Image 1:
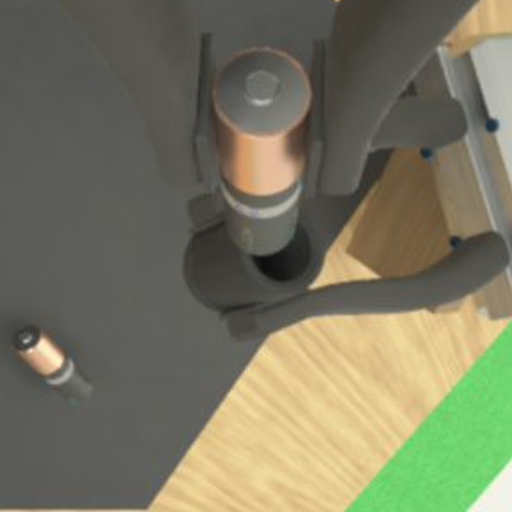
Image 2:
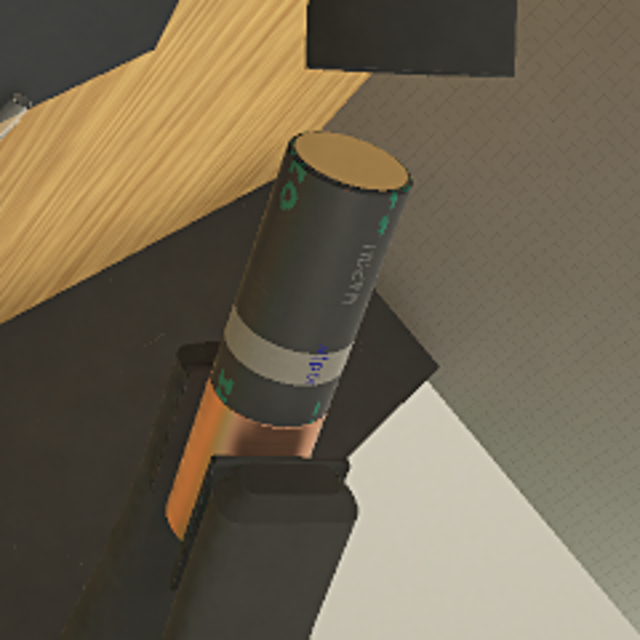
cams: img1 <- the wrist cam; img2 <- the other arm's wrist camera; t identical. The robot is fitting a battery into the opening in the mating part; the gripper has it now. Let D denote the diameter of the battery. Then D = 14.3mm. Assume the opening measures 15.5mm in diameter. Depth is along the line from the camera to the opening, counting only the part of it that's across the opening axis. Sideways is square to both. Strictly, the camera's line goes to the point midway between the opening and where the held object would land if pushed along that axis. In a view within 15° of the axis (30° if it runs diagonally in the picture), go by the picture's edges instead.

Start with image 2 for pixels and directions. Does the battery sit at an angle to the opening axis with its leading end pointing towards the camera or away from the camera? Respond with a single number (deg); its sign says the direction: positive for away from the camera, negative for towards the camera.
-20
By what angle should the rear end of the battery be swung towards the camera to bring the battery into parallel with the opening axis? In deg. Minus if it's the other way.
+20
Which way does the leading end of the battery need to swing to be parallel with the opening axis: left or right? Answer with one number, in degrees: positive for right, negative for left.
-16
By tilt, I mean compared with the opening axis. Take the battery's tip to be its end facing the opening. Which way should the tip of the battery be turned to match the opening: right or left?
Left
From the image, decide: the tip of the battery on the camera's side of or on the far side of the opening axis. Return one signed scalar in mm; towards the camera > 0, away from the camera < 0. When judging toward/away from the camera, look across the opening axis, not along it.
-8.5
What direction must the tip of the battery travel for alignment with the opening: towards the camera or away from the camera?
Towards
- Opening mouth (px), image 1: [284, 246]
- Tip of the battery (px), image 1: [261, 222]
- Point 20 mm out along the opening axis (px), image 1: [328, 230]
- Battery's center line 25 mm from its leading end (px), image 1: [261, 169]
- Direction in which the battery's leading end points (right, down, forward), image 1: [-0.05, 0.25, 0.97]
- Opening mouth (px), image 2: [410, 72]
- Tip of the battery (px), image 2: [351, 160]
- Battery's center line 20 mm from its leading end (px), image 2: [297, 313]
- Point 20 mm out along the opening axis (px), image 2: [402, 269]
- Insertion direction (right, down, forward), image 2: [0.04, -1.00, 0.02]
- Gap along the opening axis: 9.6 mm
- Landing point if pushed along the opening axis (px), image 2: [355, 71]
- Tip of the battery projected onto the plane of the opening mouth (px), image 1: [243, 230]
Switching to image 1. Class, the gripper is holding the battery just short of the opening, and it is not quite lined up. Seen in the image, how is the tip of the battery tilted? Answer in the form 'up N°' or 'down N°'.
down 18°
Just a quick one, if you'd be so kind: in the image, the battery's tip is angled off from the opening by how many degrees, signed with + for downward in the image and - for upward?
+18°
